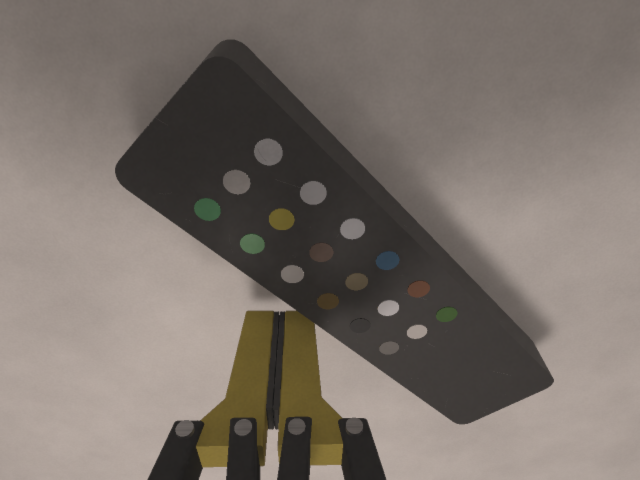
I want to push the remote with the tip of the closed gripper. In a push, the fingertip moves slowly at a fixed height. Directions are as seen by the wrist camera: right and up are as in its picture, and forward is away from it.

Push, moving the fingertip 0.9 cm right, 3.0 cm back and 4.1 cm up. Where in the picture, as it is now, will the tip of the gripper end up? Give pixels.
(300, 196)

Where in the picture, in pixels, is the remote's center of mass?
(377, 282)

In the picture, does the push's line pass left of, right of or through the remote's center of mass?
Left of it

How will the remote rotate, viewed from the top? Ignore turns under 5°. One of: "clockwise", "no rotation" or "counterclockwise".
clockwise
